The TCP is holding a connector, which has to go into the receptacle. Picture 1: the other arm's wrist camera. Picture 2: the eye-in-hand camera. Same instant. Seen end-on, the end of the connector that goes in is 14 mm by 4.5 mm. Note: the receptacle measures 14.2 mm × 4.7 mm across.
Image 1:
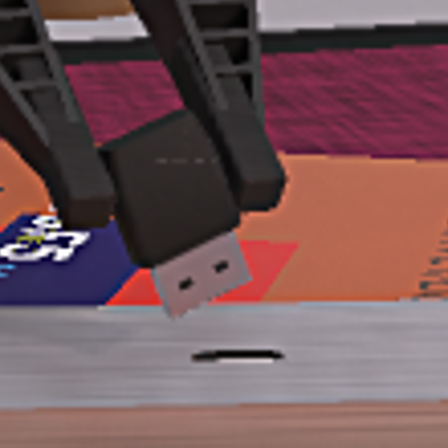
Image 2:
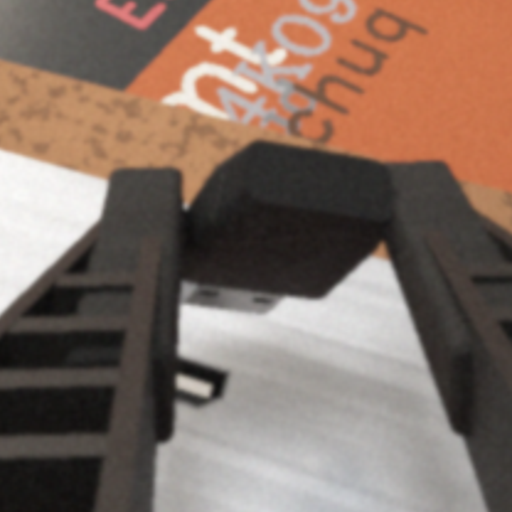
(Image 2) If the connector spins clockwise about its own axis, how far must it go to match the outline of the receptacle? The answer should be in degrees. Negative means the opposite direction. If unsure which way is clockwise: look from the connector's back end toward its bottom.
19
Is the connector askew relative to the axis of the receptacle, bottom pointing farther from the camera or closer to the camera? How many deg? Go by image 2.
8 deg farther
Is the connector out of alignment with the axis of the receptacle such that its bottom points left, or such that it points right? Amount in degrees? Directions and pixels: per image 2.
19 deg left
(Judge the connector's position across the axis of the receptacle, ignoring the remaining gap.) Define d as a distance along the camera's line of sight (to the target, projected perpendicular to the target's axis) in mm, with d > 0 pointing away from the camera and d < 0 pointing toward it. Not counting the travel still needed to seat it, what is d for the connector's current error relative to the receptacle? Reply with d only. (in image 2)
4
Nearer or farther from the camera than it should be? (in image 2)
farther
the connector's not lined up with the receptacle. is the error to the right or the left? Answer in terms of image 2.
to the right
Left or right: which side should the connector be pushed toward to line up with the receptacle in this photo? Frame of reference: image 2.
left
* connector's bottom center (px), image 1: (207, 297)
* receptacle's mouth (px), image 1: (238, 355)
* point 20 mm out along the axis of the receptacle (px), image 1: (240, 233)
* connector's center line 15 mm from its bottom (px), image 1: (174, 209)
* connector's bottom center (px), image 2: (223, 290)
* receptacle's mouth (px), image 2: (164, 373)
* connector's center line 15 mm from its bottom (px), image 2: (271, 236)
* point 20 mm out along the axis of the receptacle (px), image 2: (156, 288)
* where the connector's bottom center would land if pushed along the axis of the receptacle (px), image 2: (223, 338)
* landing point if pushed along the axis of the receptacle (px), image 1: (207, 368)
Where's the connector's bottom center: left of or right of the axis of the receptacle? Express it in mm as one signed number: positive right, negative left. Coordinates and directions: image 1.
-5
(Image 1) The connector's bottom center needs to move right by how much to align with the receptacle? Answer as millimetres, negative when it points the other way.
5
